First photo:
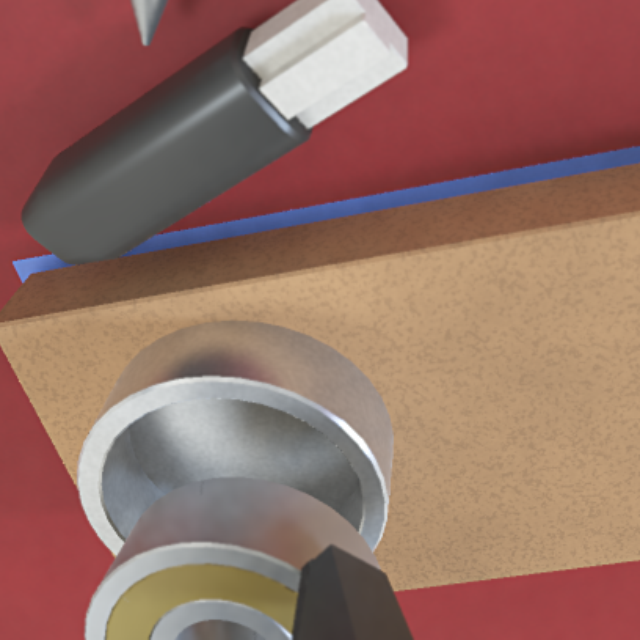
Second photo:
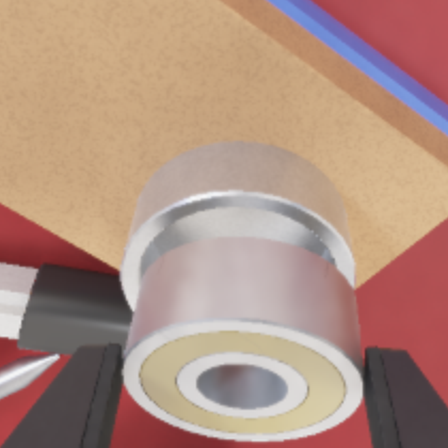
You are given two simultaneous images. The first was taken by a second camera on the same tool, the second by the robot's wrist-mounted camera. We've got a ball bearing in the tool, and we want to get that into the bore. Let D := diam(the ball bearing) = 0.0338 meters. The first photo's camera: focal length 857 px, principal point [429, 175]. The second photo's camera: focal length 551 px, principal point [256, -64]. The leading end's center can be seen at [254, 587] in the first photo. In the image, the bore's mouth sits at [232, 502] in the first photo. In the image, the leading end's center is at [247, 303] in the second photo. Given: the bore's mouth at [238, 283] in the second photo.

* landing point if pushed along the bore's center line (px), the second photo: [248, 255]
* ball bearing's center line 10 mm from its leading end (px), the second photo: [242, 379]
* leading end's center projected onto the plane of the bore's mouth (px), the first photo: [267, 533]
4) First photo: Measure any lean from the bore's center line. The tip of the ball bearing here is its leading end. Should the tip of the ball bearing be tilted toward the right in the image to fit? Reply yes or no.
no
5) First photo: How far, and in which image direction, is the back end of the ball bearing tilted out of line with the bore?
6.0° to the left
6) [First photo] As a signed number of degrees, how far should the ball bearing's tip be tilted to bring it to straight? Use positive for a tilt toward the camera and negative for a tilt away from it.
+4.9°
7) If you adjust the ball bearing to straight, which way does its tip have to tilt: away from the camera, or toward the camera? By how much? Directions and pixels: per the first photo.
Toward the camera, 4.9 degrees
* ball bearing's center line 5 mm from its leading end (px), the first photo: [242, 620]
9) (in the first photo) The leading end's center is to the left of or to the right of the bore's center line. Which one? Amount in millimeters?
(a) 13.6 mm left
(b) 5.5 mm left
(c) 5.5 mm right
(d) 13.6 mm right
c
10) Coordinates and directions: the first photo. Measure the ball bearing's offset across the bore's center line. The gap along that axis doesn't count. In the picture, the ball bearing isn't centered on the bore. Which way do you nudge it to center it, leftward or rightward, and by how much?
Leftward, 5.5 mm
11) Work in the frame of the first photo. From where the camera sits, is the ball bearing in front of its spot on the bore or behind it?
behind
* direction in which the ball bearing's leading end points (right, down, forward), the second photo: [0.05, -0.47, 0.88]
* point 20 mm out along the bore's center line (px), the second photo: [232, 418]
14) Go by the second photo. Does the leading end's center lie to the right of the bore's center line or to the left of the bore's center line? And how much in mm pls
right, 1.6 mm
